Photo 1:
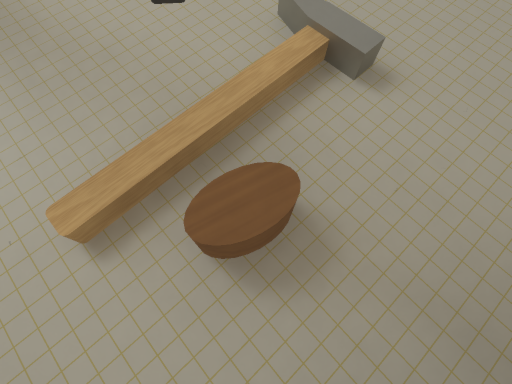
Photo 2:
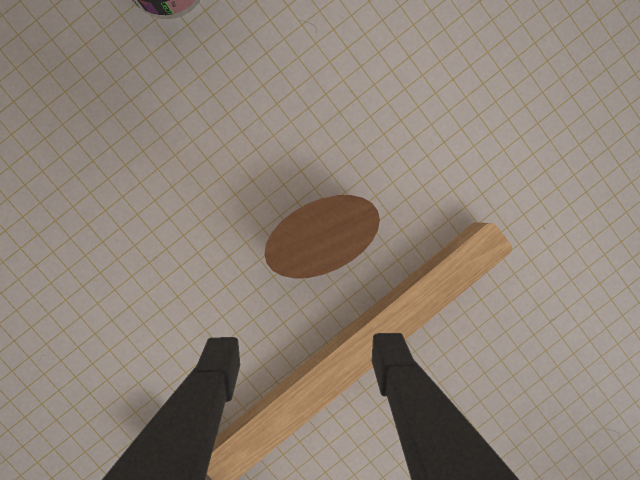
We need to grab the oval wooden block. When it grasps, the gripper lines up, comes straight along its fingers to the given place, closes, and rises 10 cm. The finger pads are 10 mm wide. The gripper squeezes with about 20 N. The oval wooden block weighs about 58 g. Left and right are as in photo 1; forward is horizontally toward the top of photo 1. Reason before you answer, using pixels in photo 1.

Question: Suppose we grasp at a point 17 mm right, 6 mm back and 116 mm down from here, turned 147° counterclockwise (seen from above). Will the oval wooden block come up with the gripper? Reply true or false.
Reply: Open fingertips: (253, 162) and (312, 190)
Their height above the table: 17 mm
Way in: clear.
The fingers overlap it by 25 mm from their tips.
They meet a corner or a slope.
That's too steep for friction to hold.
Answer: false
